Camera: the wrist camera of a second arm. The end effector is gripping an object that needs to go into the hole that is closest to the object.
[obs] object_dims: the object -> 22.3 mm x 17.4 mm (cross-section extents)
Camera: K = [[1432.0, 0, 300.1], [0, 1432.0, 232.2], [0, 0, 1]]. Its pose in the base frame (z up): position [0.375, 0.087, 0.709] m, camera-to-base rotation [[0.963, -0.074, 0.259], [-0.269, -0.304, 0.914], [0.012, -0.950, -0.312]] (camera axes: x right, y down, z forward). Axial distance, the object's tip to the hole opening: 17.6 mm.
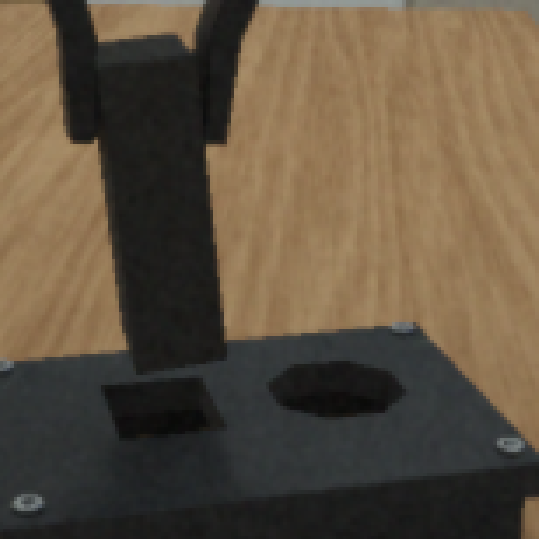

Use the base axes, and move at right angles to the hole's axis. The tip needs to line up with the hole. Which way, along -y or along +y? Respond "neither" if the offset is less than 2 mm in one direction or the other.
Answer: +y
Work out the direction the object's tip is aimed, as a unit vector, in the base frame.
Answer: [0.09, -0.01, -1.00]
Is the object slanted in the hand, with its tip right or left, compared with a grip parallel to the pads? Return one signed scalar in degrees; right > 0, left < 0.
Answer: 9.0
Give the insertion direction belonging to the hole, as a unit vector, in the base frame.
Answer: [0.00, 0.00, -1.00]
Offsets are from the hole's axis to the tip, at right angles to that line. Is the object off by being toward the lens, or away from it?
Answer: Toward the lens, 10.3 mm.
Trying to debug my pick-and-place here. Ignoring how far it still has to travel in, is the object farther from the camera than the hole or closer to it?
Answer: Closer
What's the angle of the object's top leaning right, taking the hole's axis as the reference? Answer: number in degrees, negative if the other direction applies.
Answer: -5.3
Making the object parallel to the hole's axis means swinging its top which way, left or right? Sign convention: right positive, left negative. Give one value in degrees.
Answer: 5.3
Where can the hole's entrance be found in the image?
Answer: (162, 406)
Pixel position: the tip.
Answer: (173, 345)
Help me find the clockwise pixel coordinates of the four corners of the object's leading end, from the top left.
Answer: (125, 332), (205, 319), (225, 359), (139, 374)
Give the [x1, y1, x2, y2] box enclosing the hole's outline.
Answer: [101, 375, 228, 440]
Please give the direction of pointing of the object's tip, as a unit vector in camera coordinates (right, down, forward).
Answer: [0.08, 0.94, 0.33]
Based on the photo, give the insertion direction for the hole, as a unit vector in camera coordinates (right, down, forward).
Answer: [-0.01, 0.95, 0.31]
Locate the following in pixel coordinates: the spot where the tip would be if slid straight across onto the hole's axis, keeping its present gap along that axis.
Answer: (160, 326)
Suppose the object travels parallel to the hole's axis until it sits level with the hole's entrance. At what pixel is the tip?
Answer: (175, 428)
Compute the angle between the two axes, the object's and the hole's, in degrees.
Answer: 5.3
